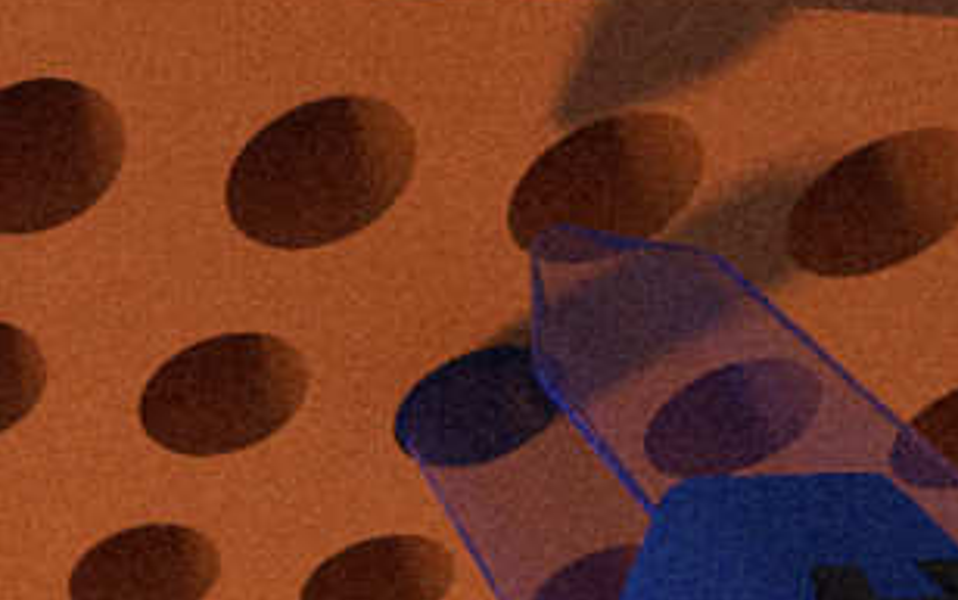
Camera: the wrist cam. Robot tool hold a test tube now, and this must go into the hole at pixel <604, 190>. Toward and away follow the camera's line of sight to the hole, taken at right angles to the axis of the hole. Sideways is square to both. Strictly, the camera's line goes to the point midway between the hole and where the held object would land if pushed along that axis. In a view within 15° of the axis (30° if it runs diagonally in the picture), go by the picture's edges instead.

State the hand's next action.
Tilt the test tube's rear end 3° left and 6° to the far side, pivoting on its tip. Shift the test tube 4 mm right and 7 mm to the far side. Then guide it straight in.
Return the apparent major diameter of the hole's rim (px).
211 px
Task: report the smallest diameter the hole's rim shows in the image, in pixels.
130 px
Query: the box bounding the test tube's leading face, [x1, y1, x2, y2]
[529, 224, 578, 263]
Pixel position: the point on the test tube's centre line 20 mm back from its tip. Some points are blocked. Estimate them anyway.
(745, 443)
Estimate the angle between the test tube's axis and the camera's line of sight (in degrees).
40°
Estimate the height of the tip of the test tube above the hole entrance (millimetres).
8 mm
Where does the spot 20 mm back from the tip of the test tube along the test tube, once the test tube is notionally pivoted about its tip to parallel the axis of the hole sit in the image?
(743, 479)
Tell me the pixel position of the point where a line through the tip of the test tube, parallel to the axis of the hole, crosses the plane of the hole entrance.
(494, 169)
